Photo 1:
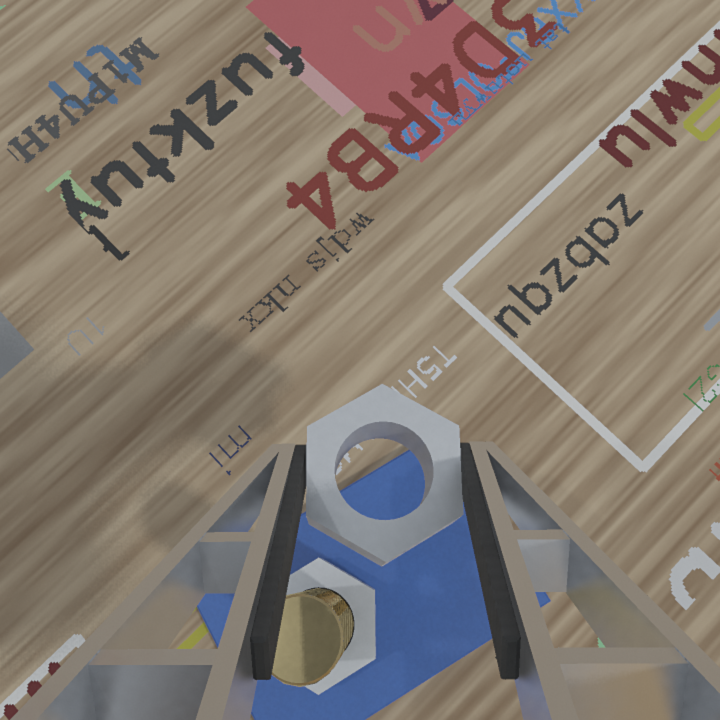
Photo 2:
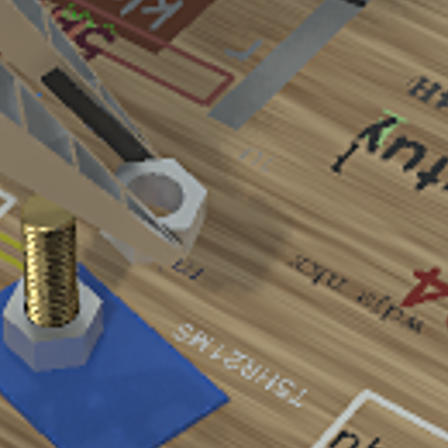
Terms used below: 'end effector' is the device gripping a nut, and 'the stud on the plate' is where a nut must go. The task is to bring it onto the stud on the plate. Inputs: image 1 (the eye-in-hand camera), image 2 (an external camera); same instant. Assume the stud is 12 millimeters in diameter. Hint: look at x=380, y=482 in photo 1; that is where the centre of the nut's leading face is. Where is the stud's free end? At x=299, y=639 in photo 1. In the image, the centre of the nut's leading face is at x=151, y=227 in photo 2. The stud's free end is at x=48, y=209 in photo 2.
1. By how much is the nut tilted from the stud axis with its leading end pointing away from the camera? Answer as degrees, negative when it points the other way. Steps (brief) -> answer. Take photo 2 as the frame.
If it were straight, the nut would be seen about 43° from end-on
It's seen about 41° from end-on
Its tail end leans 43 - 41 = 2° closer to the camera, so its leading end points farther from the camera
=> 2
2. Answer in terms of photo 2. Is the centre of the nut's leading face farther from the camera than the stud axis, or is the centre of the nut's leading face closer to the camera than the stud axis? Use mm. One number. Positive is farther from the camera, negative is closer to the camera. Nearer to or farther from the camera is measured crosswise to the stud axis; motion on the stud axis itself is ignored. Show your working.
Leading end at x=151, y=227, stud at x=48, y=209
Gap along the axis ≈ 2.3 mm
Pushed straight on, it lands at x=151, y=235
Its miss has a component of 27.5 px closer to the camera
Scale that way ≈ 3.45 px/mm
Offset = 27.5 / 3.45 = 8.0 mm
=> -8.0
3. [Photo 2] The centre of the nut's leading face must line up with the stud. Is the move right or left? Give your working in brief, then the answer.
Leading end at x=151, y=227, stud at x=48, y=209
Gap along the axis ≈ 2.3 mm
Pushed straight on, it lands at x=151, y=235
Its miss has a component of 102.8 px right
Scale that way ≈ 4.76 px/mm
Offset = 102.8 / 4.76 = 21.6 mm
=> left
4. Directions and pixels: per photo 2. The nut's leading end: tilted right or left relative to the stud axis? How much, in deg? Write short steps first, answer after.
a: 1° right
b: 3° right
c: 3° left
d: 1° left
Leading end at x=151, y=227
10 mm back along its center line: x=154, y=196
If it were straight, that would be at x=151, y=194
The difference has a component of 2.5 px right
At about 4.87 px/mm, that's 2.5 / 4.87 = 0.5 mm
Its tail end leans asin(0.5 / 10) = 3° that way, so its leading end points left
=> c
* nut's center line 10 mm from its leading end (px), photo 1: x=384, y=470
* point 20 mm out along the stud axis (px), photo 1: x=280, y=653
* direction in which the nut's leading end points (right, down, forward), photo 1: [-0.03, 0.31, 0.95]
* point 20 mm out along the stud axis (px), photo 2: x=45, y=142
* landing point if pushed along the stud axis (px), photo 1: x=380, y=484
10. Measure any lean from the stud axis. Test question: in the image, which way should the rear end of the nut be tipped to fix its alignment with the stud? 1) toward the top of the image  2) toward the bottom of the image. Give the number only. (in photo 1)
2
